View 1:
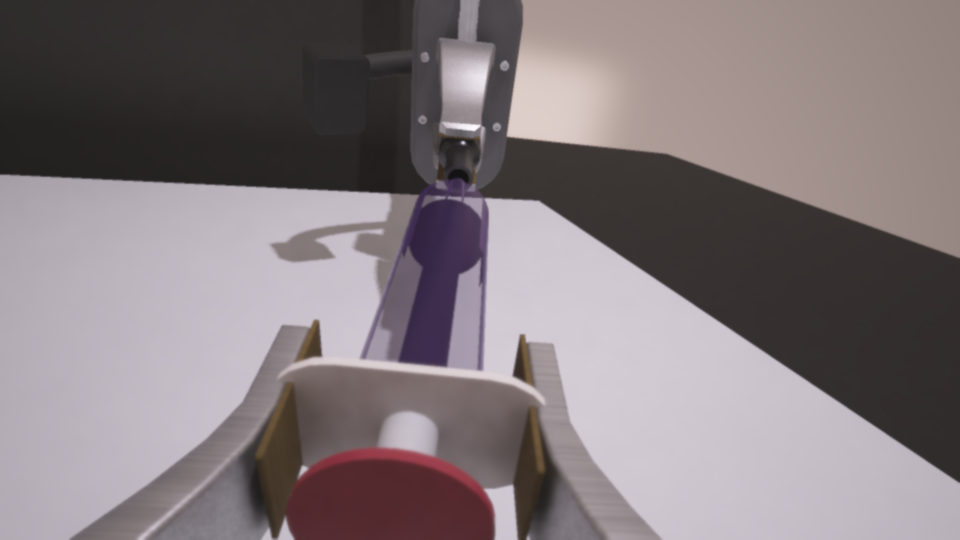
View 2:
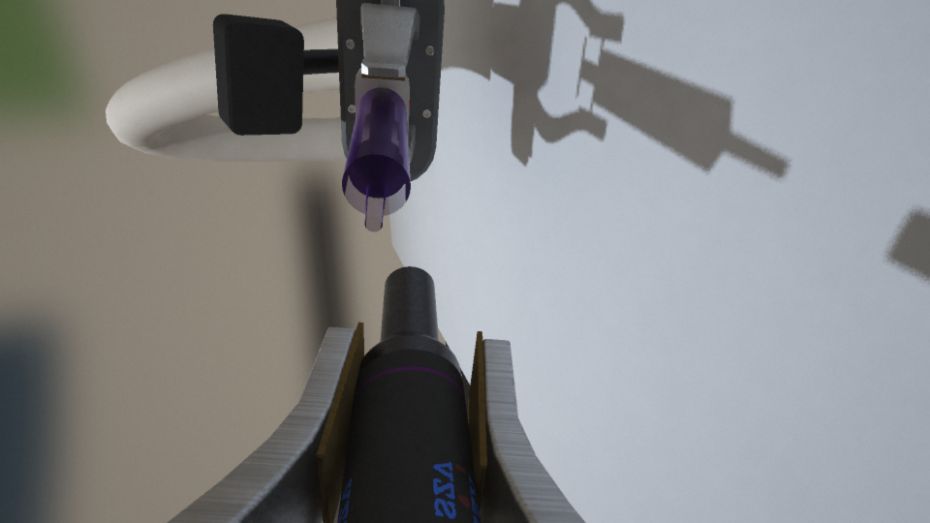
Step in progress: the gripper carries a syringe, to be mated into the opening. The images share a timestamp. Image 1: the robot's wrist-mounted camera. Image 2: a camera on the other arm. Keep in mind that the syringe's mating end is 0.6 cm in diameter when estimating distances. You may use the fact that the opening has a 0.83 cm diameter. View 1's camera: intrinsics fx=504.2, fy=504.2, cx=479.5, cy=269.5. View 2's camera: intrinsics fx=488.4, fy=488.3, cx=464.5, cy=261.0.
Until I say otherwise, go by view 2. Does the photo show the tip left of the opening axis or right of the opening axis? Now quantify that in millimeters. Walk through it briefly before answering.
Tip at (373, 224), opening at (409, 287)
Gap along the axis ≈ 29.3 mm
Pushed straight in, it lands at (365, 284)
Its miss has a component of 44.6 px left
Scale that way ≈ 4.59 px/mm
Offset = 44.6 / 4.59 = 9.7 mm
Answer: 9.7 mm left

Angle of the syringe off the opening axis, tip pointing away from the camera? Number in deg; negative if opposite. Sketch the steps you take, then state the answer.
Tip at (373, 224)
50 mm back along its center line: (379, 154)
If it were straight, that would be at (382, 161)
The difference has a component of 6.4 px towards the camera
At about 2.7 px/mm, that's 6.4 / 2.7 = 2.4 mm
Its rear end leans asin(2.4 / 50) = 3° that way, so its tip points away from the camera
Answer: 3
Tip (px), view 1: (457, 185)
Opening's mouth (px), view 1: (458, 179)
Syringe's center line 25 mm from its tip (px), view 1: (451, 217)
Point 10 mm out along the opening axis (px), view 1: (457, 189)
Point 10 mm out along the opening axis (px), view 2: (409, 264)
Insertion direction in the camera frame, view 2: [0.10, 0.52, -0.85]
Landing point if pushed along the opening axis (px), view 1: (459, 154)
